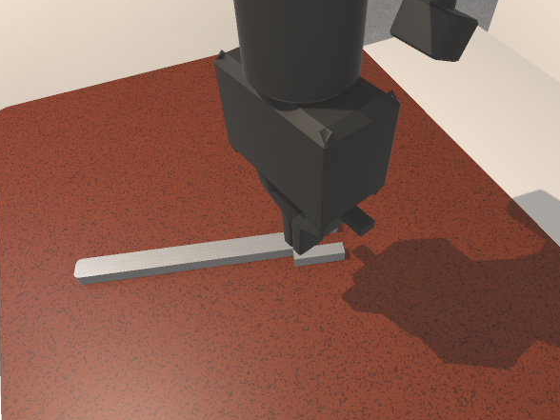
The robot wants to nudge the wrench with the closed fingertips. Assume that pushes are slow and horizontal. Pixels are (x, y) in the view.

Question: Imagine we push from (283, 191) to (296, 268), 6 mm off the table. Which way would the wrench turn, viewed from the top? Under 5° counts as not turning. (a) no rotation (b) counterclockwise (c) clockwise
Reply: c
